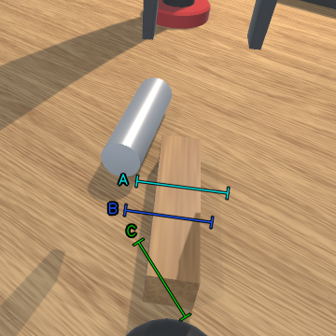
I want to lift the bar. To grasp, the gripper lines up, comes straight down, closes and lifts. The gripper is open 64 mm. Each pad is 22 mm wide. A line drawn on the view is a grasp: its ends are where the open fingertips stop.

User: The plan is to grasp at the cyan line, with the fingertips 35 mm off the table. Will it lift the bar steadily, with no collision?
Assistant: No.
